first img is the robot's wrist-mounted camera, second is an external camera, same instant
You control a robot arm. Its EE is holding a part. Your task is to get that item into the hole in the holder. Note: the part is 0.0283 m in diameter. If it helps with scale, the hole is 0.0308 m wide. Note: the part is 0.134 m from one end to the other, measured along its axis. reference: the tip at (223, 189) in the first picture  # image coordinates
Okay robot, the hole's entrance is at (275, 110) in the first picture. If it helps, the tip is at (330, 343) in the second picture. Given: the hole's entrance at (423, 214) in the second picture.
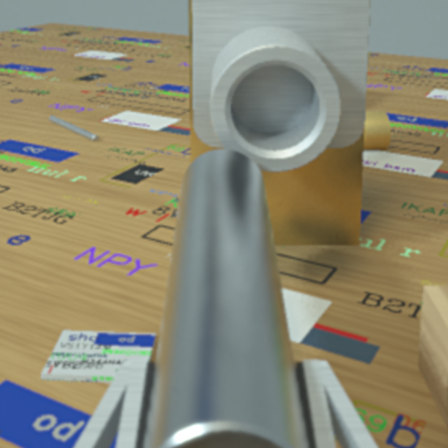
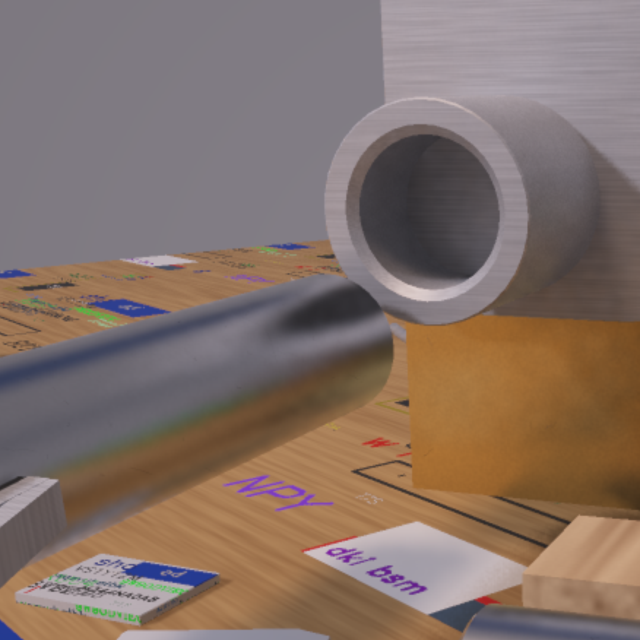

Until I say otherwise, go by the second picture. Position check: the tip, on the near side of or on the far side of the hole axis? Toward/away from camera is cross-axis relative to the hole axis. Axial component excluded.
Far side
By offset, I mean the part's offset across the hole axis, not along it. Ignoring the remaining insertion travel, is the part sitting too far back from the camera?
Yes.
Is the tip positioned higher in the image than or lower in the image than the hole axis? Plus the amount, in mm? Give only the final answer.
Lower, 19.4 mm
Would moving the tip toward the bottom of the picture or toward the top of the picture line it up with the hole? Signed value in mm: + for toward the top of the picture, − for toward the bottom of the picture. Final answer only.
19.4
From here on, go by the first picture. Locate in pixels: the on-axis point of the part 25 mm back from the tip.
(223, 219)
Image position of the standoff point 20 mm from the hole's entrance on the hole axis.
(280, 126)
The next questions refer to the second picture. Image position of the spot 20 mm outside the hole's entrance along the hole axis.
(375, 224)
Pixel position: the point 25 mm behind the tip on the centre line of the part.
(261, 369)
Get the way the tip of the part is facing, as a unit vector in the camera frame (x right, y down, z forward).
[0.33, -0.22, 0.92]
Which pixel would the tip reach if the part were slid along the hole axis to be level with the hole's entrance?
(349, 336)
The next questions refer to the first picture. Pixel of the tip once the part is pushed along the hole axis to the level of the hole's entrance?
(222, 180)
